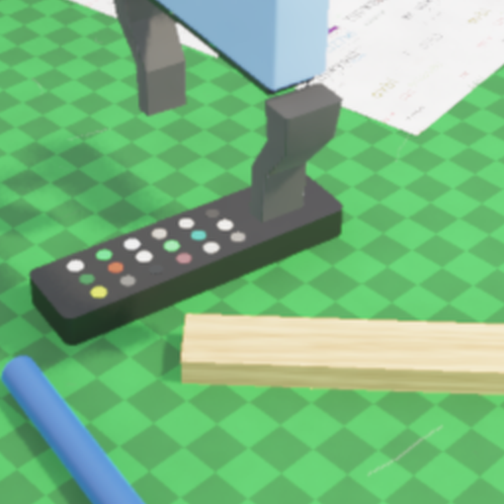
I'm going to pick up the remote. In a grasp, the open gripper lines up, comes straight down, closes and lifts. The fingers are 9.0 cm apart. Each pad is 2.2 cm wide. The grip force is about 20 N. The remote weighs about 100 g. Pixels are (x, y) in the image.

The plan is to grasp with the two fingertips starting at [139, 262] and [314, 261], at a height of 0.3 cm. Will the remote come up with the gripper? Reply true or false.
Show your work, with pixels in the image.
Way in: a finger hits the remote at [136, 254].
Answer: false
